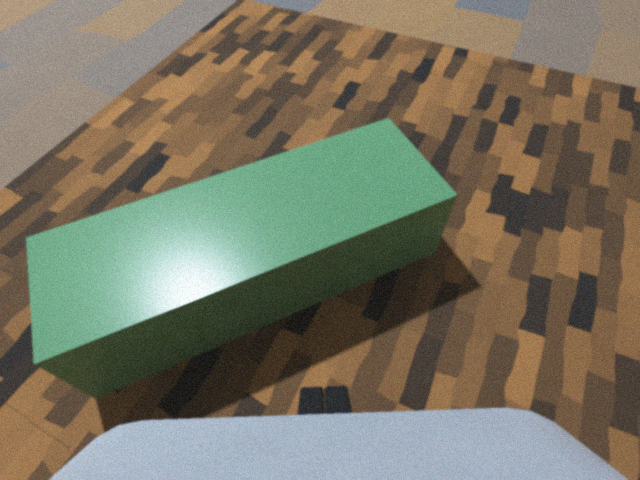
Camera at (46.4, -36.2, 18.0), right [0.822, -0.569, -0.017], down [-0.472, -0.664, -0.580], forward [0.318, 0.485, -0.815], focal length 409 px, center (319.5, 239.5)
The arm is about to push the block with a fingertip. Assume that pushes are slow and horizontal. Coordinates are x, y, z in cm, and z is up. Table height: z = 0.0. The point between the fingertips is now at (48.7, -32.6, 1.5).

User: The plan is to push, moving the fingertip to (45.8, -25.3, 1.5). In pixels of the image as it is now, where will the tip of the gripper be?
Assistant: (178, 298)

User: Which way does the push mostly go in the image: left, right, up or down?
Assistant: left

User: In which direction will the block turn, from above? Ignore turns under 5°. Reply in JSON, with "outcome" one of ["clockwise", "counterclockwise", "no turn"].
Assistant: {"outcome": "clockwise"}

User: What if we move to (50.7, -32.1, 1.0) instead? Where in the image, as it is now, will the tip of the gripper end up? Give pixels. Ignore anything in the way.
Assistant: (357, 362)

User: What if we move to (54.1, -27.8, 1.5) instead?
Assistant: (358, 248)

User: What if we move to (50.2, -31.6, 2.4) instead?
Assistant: (338, 347)
